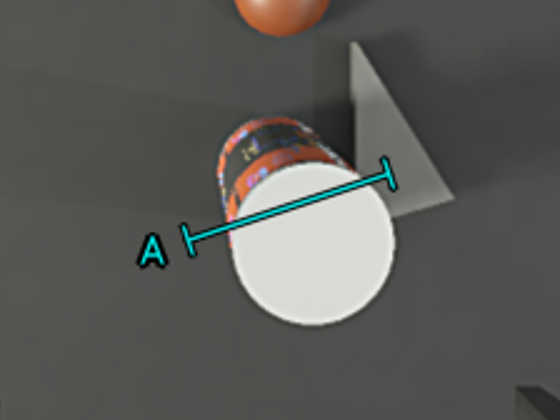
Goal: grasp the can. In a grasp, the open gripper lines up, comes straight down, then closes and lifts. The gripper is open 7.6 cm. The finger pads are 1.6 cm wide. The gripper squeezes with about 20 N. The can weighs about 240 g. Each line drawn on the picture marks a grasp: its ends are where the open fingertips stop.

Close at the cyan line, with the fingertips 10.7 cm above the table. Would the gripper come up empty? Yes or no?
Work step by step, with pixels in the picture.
Open fingertips: [188, 240] and [388, 173]
Way in: clear.
The fingers overlap it by 2.7 cm from their tips.
Width at the pads: 5.2 cm
Once gripped, the pads press on it head-on.
Weight: about 240 g
Center of mass: [290, 200], 0.8 cm horizontally from the middle of where it's gripped
The pads can hold that.
Answer: No
